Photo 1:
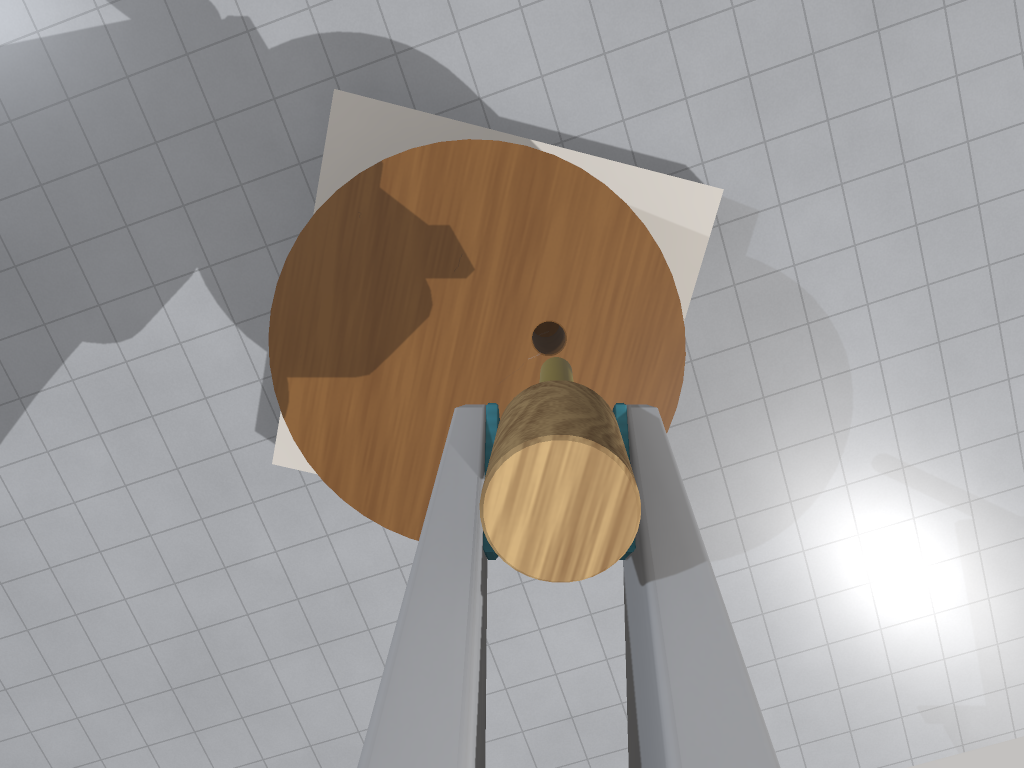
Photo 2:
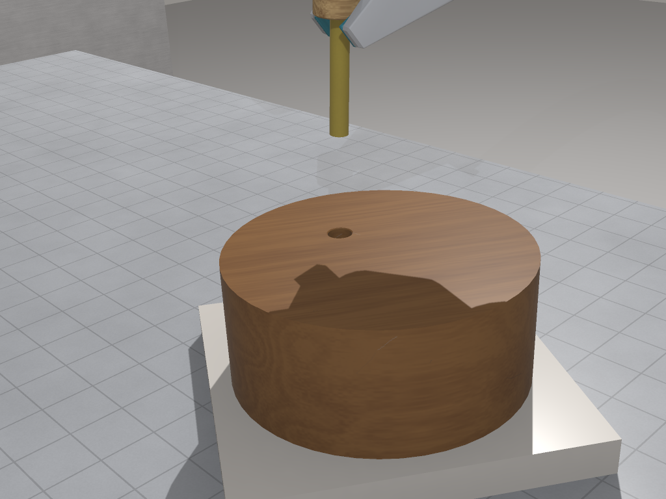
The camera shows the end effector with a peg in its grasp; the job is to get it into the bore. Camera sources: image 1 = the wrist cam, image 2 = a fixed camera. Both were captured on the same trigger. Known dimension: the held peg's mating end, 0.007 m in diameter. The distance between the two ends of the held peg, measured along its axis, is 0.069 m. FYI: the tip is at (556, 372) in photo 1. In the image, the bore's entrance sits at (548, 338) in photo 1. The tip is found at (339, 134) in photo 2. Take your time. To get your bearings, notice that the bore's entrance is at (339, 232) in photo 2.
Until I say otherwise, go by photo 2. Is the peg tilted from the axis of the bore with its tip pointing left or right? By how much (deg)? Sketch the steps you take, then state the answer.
Tip at (339, 134)
30 mm back along its center line: (339, 52)
If it were straight, that would be at (335, 52)
The difference has a component of 3.8 px right
At about 2.84 px/mm, that's 3.8 / 2.84 = 1.3 mm
Its back end leans asin(1.3 / 30) = 2° that way, so its tip points left
So: left, 2°
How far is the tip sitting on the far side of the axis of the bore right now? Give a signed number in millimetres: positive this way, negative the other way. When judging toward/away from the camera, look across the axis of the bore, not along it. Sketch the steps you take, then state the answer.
Tip at (339, 134), bore at (339, 232)
Gap along the axis ≈ 39.5 mm
Pushed straight in, it lands at (342, 232)
Its miss has a component of 0.8 px away from the camera
Scale that way ≈ 1.07 px/mm
Offset = 0.8 / 1.07 = 0.7 mm
So: 0.7
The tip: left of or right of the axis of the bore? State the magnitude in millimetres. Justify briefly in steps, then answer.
Tip at (339, 134), bore at (339, 232)
Gap along the axis ≈ 39.5 mm
Pushed straight in, it lands at (342, 232)
Its miss has a component of 3.1 px right
Scale that way ≈ 2.59 px/mm
Offset = 3.1 / 2.59 = 1.2 mm
So: right, 1.2 mm
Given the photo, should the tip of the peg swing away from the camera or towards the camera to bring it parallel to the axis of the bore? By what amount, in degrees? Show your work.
Tip at (339, 134)
30 mm back along its center line: (339, 52)
If it were straight, that would be at (335, 52)
The difference has a component of 0.5 px towards the camera
At about 0.65 px/mm, that's 0.5 / 0.65 = 0.8 mm
Its back end leans asin(0.8 / 30) = 2° that way, so its tip points away from the camera
So: towards, 2°
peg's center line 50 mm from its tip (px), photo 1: (558, 453)
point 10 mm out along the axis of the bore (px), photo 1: (550, 344)
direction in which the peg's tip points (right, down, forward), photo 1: [0.04, -0.25, 0.97]
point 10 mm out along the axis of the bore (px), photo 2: (338, 209)
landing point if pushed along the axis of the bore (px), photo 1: (549, 343)
